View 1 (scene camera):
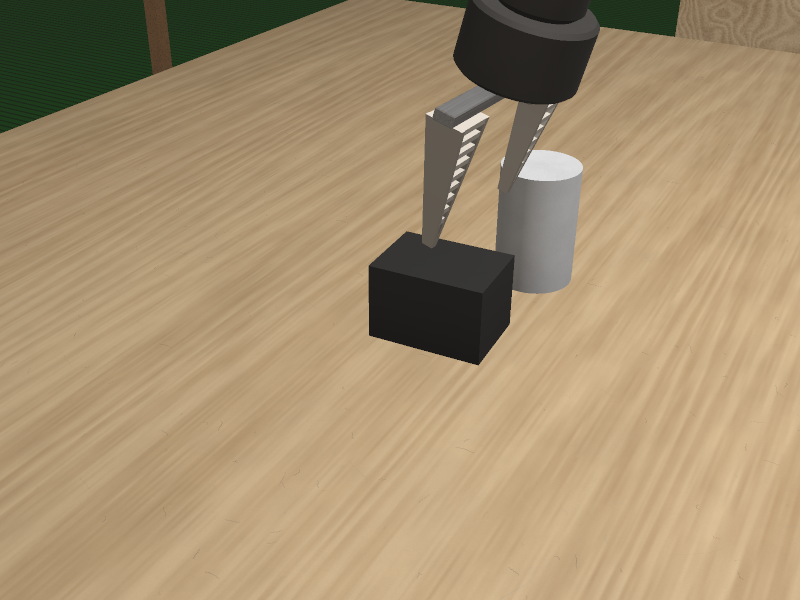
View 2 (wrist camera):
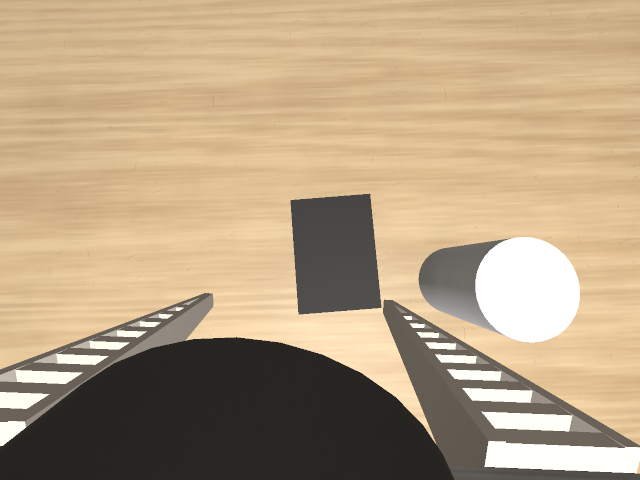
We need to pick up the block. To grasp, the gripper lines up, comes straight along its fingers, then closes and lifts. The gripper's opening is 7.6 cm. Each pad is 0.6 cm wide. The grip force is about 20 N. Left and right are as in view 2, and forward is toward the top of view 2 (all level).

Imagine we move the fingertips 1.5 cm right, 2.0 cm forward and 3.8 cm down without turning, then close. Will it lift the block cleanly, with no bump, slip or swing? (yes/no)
no

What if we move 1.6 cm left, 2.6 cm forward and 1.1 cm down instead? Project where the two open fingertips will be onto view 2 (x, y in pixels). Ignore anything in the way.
(191, 244) and (343, 249)

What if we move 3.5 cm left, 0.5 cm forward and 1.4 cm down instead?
(154, 287) and (305, 292)
